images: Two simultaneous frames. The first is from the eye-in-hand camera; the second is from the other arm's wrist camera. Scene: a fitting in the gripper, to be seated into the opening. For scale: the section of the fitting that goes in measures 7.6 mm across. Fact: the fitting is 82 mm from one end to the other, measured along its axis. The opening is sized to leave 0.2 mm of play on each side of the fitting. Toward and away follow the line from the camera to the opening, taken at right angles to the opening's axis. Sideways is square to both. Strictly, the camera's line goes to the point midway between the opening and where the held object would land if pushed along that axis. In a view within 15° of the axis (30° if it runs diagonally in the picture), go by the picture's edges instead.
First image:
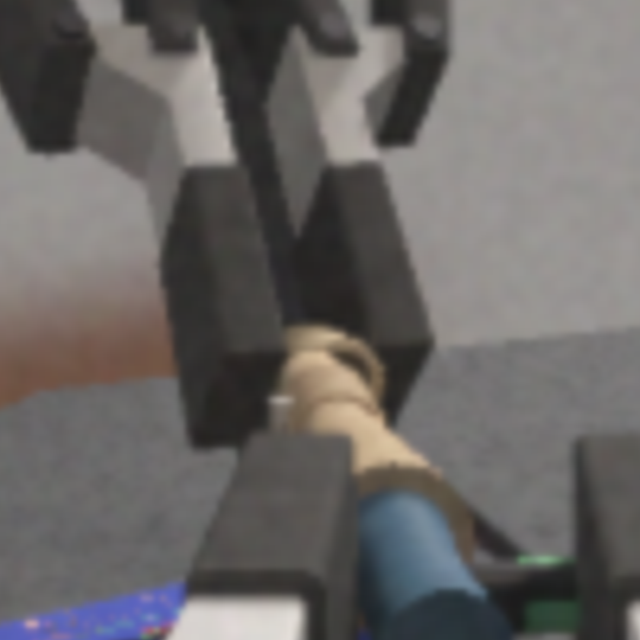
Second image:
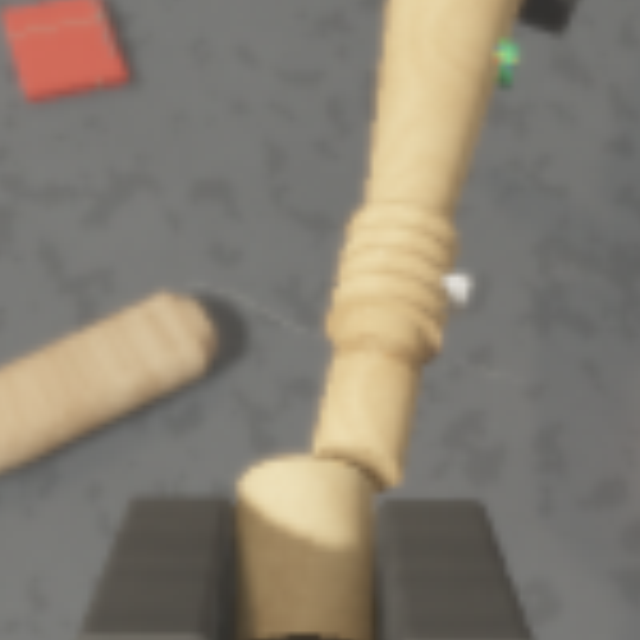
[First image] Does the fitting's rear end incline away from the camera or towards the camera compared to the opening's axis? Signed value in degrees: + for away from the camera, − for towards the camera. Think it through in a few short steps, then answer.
Tip at [311, 382]
50 mm back along its center line: [375, 513]
If it were straight, that would be at [483, 469]
The difference has a component of 75.4 px towards the camera
At about 10.22 px/mm, that's 75.4 / 10.22 = 7.4 mm
Its rear end leans asin(7.4 / 50) = 9° that way, so its tip points away from the camera
=> -9

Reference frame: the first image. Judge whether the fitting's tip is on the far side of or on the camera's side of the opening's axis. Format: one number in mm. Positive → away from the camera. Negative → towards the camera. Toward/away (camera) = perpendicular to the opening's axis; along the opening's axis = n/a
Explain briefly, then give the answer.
The first image: tip at [311, 382], opening at [341, 385]
The second image: tip at [356, 468], opening at [306, 484]
Let g be the gap along the axis, d the offset away from the first image's camera, and s the offset downward in the first image
s ≈ 1.2 mm
In the first image it looks -3.3 mm out along the axis: 0.36 g + 0.93 d - 0.01 s = -3.3
In the second image it looks 1.3 mm out along the axis: 0.91 g - 0.2 d - 0.38 s = 1.3
Solving: g = 1.1 mm, d = -3.9 mm
=> -3.9

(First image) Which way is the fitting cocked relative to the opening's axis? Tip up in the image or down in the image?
Up

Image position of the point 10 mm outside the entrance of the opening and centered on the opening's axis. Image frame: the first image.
[369, 399]

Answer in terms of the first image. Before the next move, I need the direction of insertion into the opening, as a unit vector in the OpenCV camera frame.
[-0.35, 0.08, 0.93]

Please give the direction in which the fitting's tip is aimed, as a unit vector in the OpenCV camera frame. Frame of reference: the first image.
[-0.16, 0.02, 0.99]

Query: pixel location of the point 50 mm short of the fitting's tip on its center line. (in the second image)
[445, 39]

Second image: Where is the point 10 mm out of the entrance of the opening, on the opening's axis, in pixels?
[306, 374]

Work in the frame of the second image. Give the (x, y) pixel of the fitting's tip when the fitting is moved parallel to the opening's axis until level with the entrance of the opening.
[356, 481]

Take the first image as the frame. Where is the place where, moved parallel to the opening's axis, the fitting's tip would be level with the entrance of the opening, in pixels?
[309, 380]

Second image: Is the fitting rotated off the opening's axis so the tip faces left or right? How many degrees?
Left, 11 deg

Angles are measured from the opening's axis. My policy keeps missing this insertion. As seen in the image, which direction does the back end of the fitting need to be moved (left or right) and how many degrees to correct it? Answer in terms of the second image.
Left, 11 degrees
